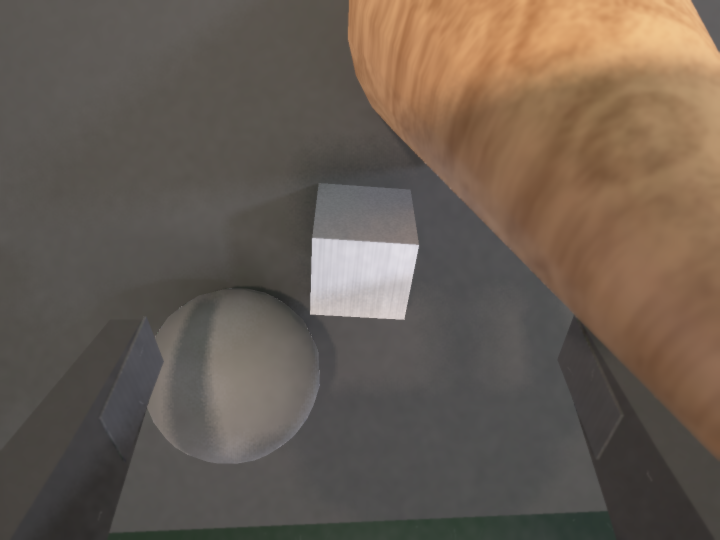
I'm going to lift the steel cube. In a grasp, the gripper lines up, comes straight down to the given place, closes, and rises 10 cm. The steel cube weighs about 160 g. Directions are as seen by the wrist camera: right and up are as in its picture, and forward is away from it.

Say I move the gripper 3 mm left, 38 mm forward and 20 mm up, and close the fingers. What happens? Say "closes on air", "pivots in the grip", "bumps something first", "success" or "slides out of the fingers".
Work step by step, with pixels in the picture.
Open fingertips: (197, 255) and (502, 253)
Their height above the table: 15 mm
Way in: clear.
The fingers overlap it by 12 mm from their tips.
Width at the pads: 27 mm
Once gripped, the pads press on it head-on.
Weight: about 160 g
Center of mass: (361, 250), 0 mm horizontally from the middle of where it's gripped
The pads can hold that.
Answer: success

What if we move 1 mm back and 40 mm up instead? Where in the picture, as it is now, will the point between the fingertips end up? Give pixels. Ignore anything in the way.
(360, 153)

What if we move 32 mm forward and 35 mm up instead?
(360, 197)

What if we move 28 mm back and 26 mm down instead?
(360, 519)

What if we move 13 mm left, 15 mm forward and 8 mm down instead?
(307, 361)

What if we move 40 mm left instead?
(176, 338)

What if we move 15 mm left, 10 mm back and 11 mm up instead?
(283, 291)

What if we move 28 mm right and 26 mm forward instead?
(463, 325)
